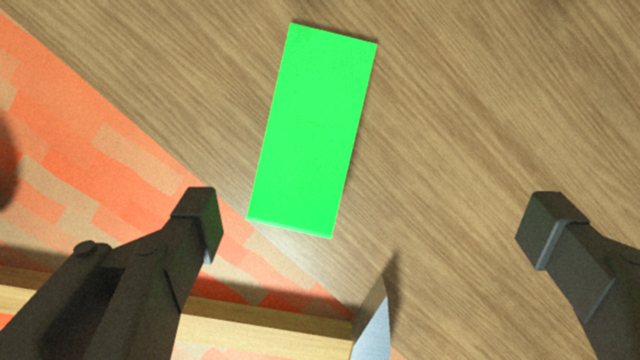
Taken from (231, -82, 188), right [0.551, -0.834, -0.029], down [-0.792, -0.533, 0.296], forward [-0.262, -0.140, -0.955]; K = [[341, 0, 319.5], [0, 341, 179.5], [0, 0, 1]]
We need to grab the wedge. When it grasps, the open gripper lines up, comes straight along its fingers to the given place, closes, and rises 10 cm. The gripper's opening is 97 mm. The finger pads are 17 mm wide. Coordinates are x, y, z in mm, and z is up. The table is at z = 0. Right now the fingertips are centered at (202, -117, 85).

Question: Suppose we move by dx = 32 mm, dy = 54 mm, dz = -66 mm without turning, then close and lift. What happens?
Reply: The fingers miss it, and close on air.
